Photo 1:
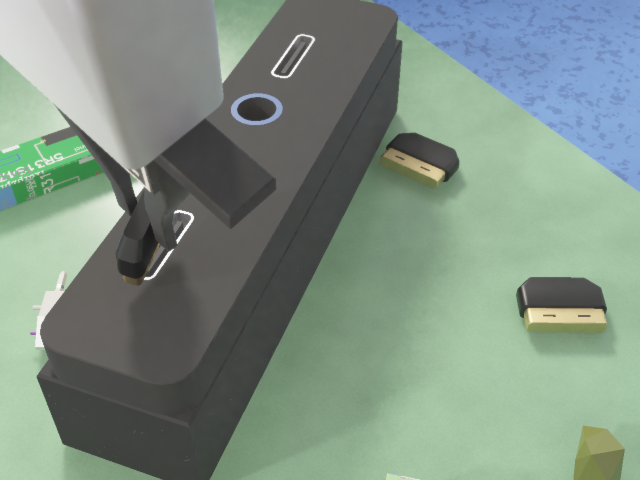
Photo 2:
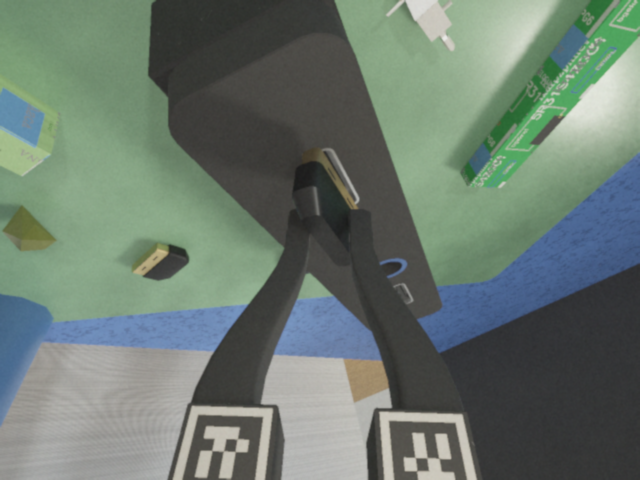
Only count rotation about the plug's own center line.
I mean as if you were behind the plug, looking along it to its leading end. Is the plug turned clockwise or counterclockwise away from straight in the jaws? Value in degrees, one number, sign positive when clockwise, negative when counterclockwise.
-27
